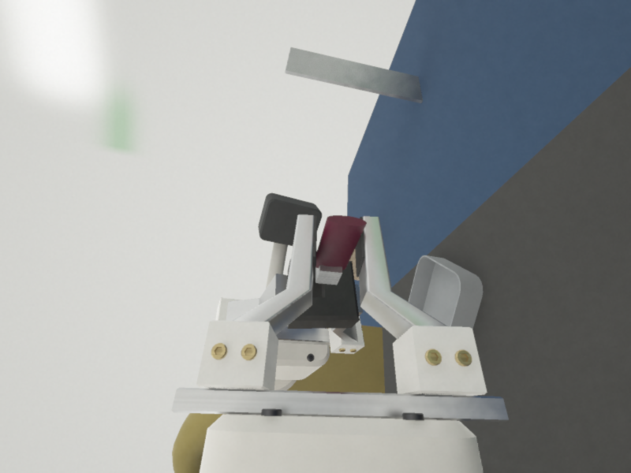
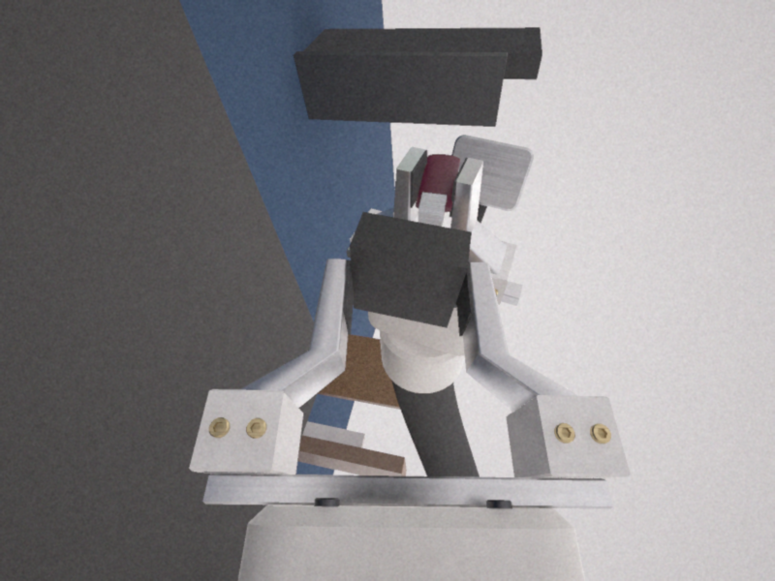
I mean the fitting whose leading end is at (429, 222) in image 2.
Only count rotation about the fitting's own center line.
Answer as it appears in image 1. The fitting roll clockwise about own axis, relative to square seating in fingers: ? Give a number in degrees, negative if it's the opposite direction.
-1.2
